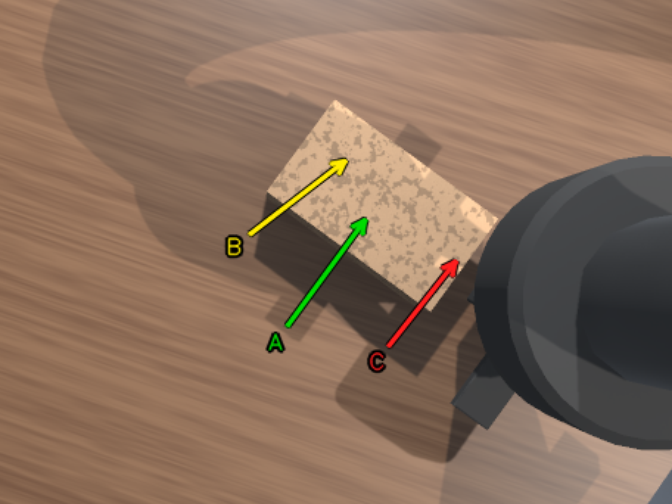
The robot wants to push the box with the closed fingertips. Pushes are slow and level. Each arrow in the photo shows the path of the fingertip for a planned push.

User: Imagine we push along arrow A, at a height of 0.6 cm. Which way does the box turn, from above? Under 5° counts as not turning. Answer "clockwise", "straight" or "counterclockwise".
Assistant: straight
